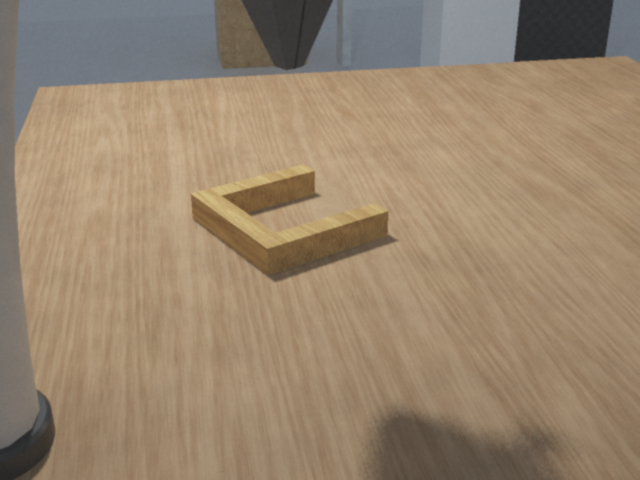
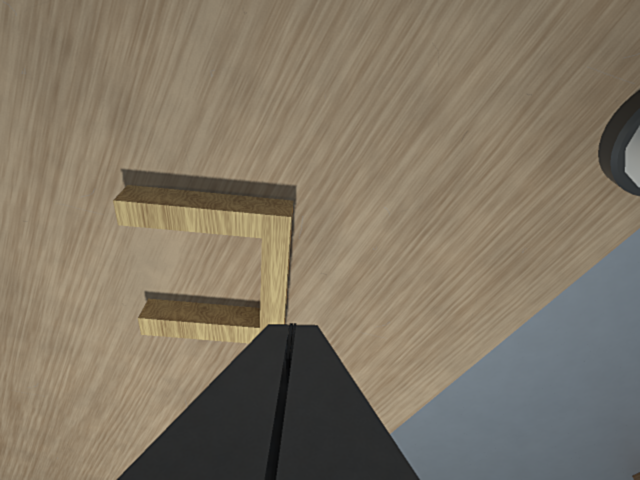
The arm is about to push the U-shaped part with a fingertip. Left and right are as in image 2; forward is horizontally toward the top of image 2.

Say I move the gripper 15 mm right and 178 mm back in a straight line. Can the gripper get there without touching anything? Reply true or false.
true
